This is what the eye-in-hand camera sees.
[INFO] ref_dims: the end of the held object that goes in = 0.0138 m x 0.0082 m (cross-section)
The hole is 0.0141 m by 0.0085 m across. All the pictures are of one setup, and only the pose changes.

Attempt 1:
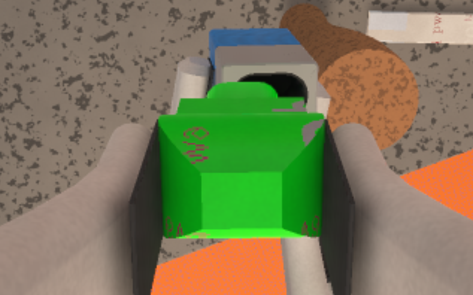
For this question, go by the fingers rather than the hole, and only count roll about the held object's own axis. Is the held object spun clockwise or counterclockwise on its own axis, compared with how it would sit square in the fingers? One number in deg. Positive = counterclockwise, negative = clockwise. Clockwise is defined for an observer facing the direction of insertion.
0.6
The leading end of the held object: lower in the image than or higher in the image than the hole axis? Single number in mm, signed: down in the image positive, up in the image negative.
-1
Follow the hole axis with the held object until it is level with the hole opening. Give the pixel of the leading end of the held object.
[238, 91]
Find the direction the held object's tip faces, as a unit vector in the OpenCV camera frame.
[0.01, -0.35, 0.94]

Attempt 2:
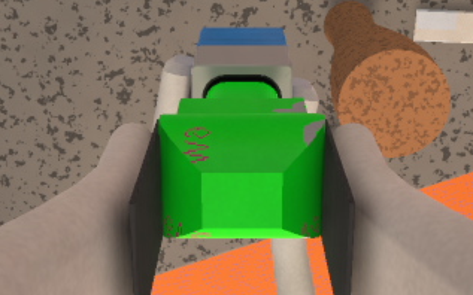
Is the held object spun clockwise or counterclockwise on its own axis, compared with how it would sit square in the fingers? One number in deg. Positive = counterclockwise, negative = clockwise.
0.0
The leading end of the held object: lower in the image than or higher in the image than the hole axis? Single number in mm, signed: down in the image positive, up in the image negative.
0
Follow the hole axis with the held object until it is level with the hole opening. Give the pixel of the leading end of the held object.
[241, 99]
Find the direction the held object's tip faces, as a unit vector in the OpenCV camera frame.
[0.01, -0.35, 0.94]

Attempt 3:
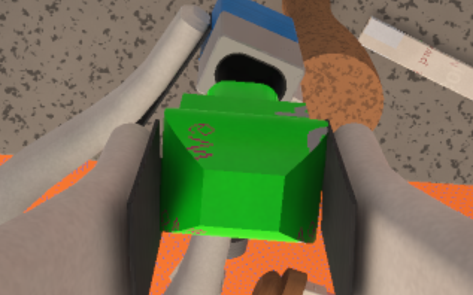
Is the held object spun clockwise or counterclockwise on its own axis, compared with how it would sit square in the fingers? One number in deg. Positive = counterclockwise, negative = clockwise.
-4.8
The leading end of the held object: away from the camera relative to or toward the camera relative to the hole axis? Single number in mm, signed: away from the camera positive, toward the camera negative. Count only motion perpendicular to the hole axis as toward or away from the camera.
-1
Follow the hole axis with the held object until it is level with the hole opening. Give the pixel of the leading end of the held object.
[241, 77]
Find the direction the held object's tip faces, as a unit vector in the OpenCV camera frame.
[0.01, -0.35, 0.94]

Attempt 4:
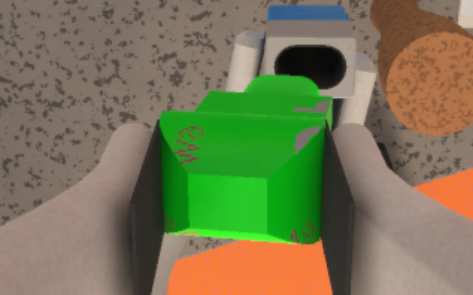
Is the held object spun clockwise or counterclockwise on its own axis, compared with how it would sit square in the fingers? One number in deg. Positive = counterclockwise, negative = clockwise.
0.2
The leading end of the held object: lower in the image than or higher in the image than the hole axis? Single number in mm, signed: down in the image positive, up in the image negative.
0
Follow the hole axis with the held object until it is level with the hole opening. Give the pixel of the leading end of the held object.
[284, 66]
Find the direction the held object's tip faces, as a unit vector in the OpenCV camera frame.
[0.20, -0.38, 0.90]

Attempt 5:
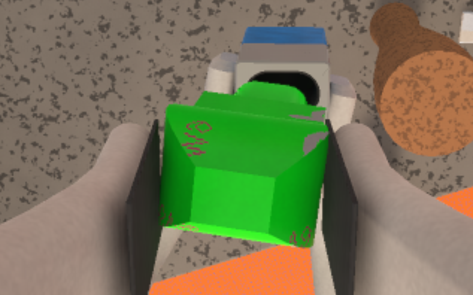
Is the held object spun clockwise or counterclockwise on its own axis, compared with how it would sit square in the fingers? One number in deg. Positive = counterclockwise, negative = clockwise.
-6.2
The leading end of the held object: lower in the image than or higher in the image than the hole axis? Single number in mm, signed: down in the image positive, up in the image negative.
-2
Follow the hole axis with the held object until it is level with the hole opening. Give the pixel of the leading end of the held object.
[273, 86]
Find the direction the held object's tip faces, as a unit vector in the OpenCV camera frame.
[0.14, -0.34, 0.93]

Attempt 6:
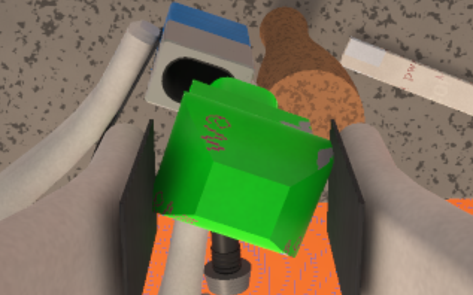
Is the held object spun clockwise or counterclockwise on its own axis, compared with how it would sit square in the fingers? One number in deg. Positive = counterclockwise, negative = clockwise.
-19.4
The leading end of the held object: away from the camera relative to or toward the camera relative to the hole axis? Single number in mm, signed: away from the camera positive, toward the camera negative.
1
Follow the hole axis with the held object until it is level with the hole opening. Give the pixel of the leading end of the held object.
[240, 89]
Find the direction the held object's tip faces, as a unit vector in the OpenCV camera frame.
[0.01, -0.35, 0.94]

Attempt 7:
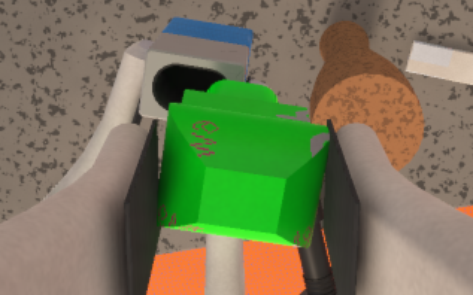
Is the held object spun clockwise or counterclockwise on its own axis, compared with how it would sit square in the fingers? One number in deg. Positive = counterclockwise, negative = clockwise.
-8.9
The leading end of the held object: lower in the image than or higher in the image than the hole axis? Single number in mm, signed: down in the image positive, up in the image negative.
1
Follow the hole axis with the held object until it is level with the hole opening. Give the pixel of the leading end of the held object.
[241, 98]
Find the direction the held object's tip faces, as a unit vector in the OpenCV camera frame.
[0.01, -0.35, 0.94]

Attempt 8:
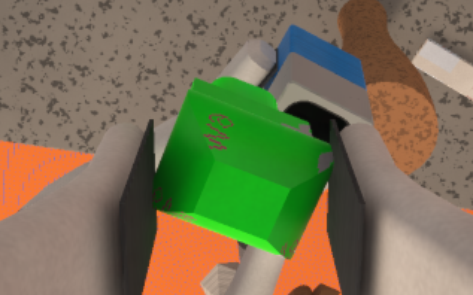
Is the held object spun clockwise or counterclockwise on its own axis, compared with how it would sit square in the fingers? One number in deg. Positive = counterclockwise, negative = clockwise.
-22.2
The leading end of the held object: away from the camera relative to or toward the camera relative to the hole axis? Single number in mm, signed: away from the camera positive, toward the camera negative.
-7
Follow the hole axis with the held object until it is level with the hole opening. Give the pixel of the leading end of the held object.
[242, 92]
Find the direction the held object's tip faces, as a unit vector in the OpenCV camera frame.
[0.01, -0.35, 0.94]
